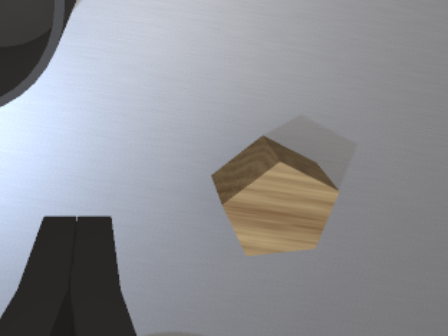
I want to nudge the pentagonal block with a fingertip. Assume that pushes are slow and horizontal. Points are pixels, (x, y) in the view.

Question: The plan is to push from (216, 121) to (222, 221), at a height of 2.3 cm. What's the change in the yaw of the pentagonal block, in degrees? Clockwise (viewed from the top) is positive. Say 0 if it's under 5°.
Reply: -38
